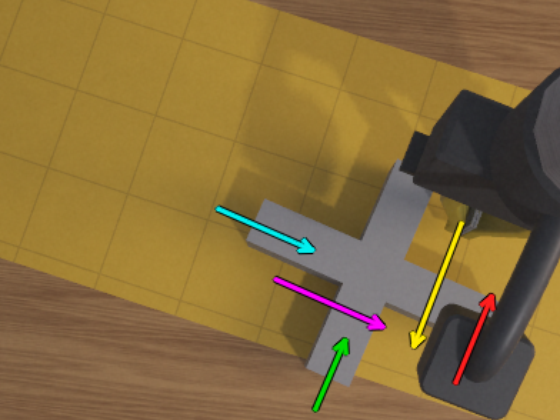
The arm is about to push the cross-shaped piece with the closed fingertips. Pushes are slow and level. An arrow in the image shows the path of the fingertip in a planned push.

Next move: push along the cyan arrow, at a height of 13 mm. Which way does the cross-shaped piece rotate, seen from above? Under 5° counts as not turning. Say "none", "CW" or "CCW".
none
